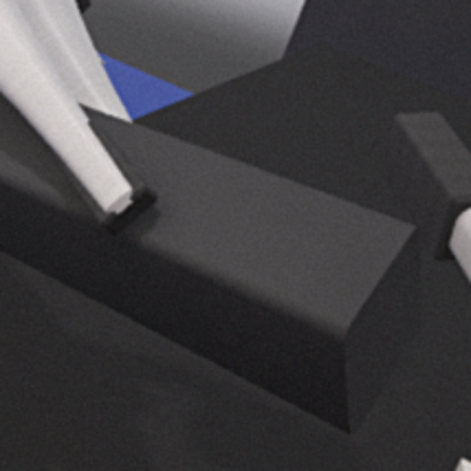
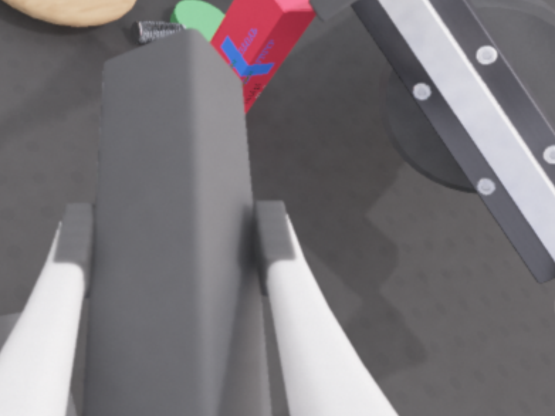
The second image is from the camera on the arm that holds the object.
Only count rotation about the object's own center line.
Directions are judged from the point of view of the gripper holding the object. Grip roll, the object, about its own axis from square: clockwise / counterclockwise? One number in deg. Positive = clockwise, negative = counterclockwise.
-30

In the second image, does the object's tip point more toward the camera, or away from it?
Away

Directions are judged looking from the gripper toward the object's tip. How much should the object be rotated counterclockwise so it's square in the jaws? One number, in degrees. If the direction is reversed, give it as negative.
-30

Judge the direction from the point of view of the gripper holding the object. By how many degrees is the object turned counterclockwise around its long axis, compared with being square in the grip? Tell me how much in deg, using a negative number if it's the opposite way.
+30
